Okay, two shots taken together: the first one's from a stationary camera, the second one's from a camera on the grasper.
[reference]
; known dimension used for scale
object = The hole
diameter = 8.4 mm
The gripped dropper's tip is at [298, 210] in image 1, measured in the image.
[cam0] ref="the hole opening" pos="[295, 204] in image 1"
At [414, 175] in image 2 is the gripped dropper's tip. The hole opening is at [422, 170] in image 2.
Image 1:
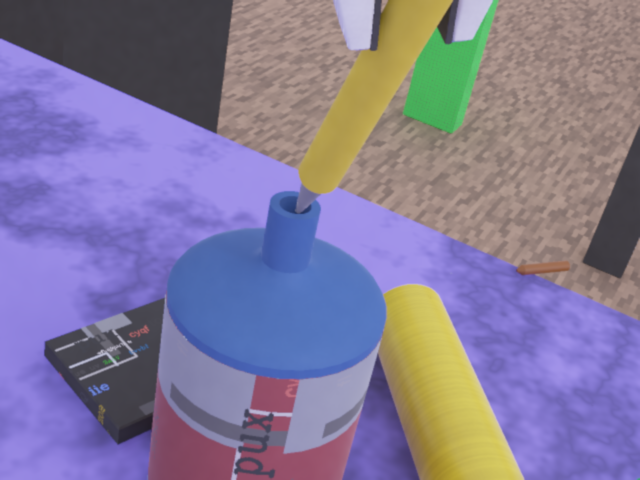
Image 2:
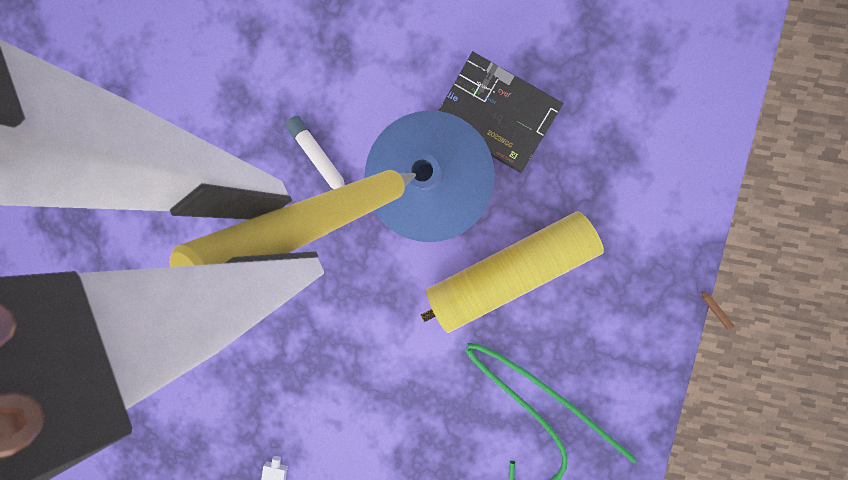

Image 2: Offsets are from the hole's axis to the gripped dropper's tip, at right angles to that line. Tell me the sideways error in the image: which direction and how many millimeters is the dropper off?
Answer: Left, 3 mm

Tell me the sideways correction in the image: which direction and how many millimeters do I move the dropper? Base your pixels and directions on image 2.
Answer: Right, 3 mm

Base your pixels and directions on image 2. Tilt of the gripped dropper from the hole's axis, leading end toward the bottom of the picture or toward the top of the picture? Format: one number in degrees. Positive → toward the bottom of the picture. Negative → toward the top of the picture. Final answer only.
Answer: -16

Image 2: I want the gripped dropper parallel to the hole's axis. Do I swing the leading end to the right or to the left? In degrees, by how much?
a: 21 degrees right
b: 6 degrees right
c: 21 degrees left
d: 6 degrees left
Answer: c

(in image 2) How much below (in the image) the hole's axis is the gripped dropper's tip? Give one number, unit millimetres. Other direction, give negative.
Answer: 2

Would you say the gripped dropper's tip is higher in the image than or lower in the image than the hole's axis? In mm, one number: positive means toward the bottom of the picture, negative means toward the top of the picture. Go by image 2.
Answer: 2
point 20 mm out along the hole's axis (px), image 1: [308, 135]
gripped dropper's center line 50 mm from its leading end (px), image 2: [328, 211]
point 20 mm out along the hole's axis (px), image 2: [415, 164]
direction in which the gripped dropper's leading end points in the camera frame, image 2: [0.42, -0.33, 0.84]
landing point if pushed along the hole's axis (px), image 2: [414, 175]
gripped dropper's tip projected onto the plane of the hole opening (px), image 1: [298, 212]

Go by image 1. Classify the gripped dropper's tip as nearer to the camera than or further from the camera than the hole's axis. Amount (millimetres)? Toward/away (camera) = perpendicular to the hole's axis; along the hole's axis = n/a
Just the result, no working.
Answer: nearer, 3 mm
